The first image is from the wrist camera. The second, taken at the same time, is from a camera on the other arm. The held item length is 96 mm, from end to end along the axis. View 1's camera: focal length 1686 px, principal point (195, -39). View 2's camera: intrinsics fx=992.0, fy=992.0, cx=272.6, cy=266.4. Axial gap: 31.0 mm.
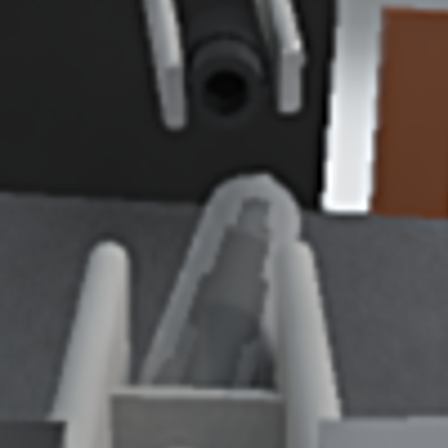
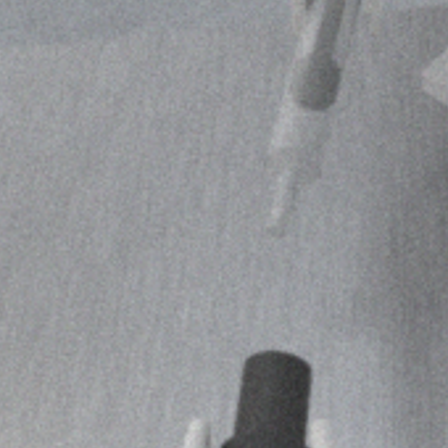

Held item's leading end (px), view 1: (261, 188)
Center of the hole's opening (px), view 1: (225, 92)
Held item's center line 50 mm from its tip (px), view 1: (222, 328)
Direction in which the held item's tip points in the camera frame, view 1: [0.11, -0.11, 0.99]
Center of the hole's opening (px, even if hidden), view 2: (277, 370)
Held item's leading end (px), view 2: (276, 232)
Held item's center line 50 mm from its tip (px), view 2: (325, 43)
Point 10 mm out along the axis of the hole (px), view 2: (284, 314)
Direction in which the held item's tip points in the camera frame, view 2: [-0.20, 0.78, -0.60]
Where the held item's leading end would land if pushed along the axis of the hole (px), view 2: (254, 388)
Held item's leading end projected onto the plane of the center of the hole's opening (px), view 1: (256, 130)
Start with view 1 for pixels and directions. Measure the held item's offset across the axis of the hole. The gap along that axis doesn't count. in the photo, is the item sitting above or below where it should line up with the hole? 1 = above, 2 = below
2
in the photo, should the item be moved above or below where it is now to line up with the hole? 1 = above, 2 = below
1
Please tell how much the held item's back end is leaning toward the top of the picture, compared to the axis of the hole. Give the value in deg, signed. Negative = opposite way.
0
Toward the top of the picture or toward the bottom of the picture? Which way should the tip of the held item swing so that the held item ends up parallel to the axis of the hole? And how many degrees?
0°
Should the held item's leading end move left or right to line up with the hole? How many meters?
Left, 0.0041 m
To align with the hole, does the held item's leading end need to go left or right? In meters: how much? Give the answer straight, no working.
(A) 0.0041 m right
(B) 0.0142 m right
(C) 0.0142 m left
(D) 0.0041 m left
D
